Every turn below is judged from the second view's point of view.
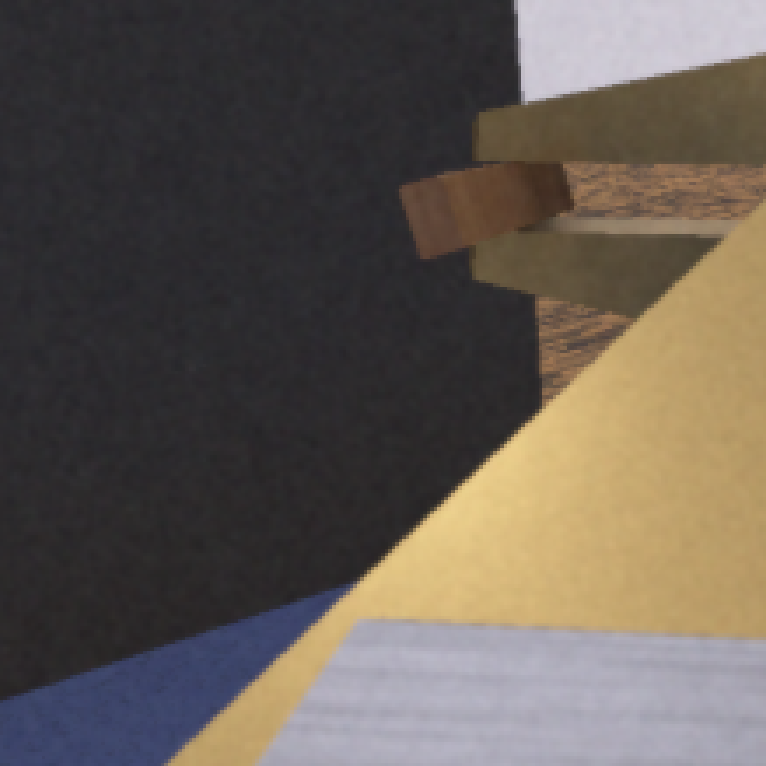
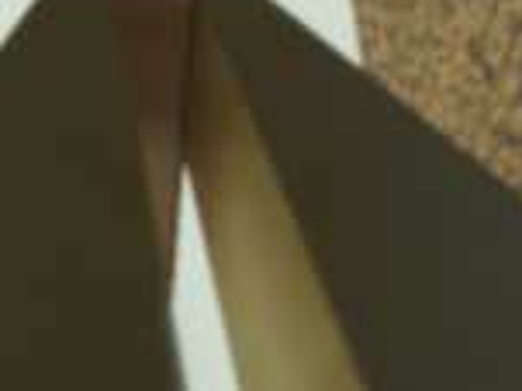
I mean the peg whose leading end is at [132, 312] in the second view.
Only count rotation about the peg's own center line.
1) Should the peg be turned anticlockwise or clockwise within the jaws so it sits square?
Anticlockwise
